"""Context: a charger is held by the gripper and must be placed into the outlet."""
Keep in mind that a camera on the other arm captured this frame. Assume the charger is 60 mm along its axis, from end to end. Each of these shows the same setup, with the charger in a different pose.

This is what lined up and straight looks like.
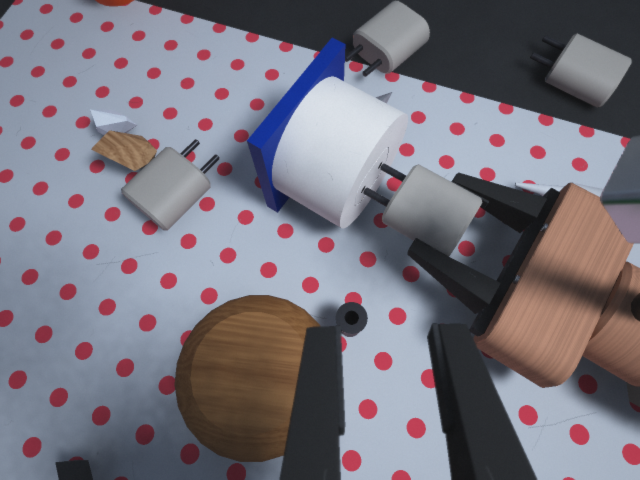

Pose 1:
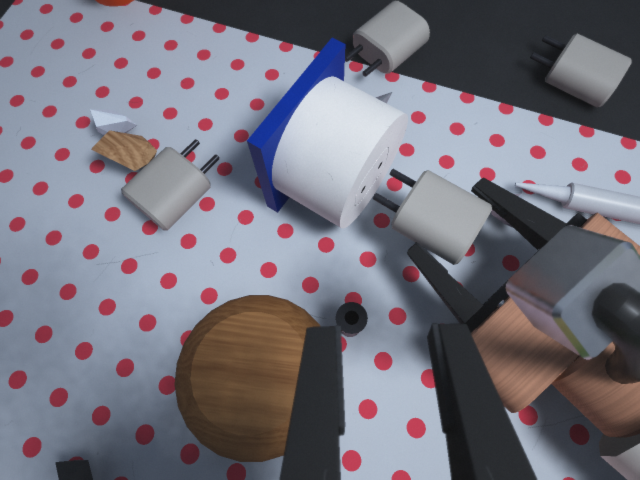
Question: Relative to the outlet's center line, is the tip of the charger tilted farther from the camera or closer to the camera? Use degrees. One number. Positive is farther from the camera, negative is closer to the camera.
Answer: 0
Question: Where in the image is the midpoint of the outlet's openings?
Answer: (371, 177)

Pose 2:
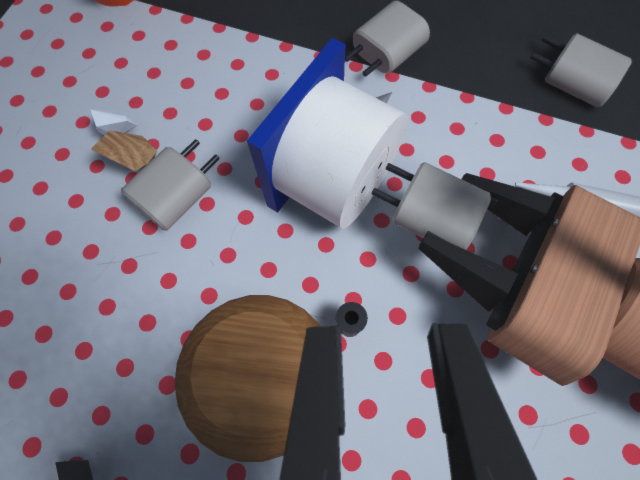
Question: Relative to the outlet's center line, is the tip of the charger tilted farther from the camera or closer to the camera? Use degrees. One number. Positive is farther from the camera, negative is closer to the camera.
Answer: -5
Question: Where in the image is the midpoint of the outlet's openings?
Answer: (371, 177)

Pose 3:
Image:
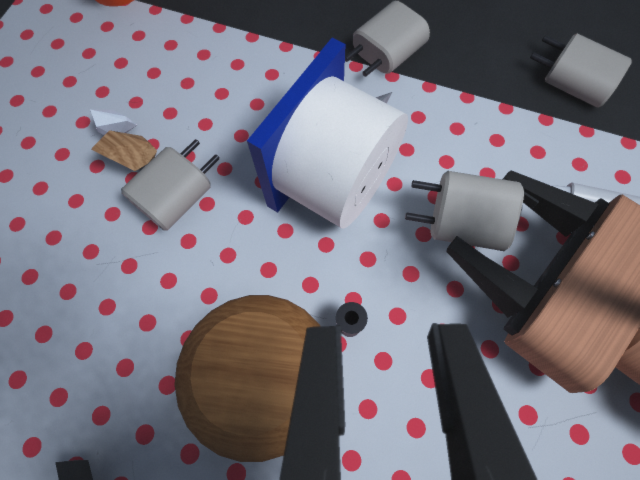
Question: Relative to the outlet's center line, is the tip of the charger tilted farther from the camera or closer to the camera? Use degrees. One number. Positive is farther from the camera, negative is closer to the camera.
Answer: -11
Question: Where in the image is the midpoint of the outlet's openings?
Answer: (371, 177)

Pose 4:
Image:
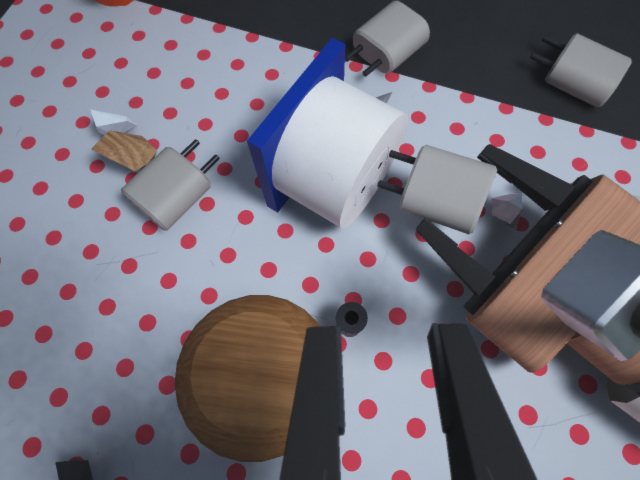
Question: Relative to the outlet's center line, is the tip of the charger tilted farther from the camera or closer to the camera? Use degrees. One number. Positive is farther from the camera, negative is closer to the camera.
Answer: 1
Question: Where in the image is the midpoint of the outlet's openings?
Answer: (371, 177)

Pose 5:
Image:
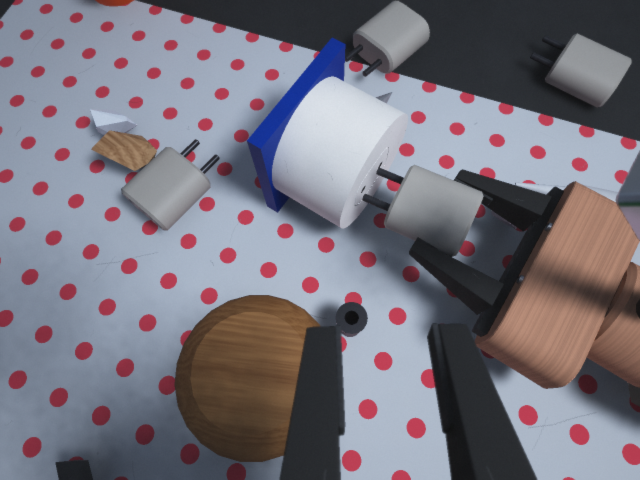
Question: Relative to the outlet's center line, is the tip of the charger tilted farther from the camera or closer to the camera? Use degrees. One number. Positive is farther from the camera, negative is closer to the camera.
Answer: -1
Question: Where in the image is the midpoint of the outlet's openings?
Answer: (371, 177)

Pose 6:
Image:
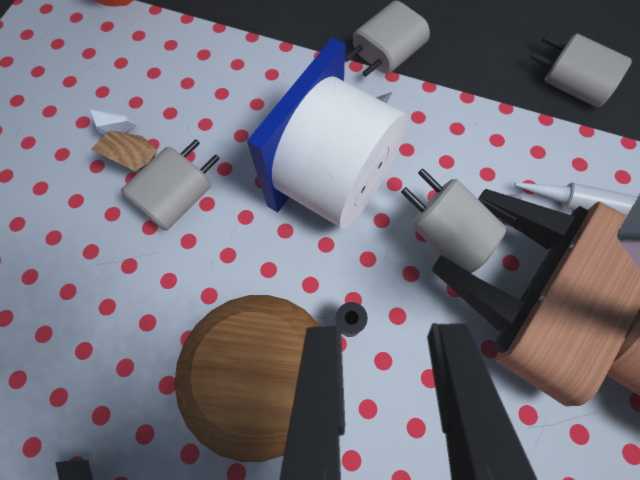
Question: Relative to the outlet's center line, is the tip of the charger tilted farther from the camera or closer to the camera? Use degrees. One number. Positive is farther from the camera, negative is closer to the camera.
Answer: -11
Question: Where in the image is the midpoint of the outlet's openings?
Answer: (371, 177)

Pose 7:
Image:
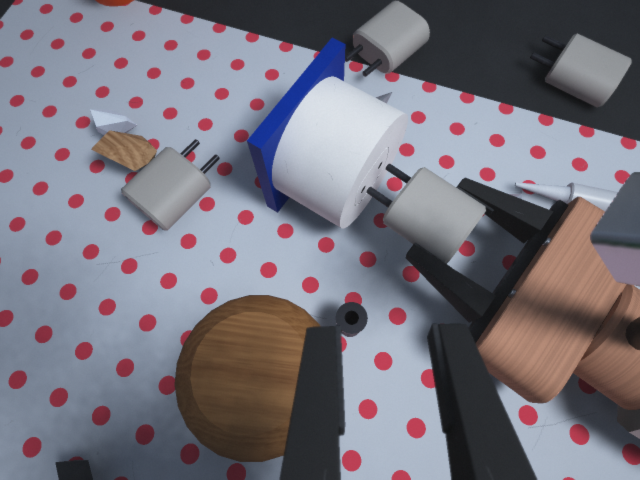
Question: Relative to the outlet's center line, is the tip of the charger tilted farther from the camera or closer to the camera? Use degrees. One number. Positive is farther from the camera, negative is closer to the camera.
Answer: 1
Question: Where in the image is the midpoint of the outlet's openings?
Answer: (371, 177)
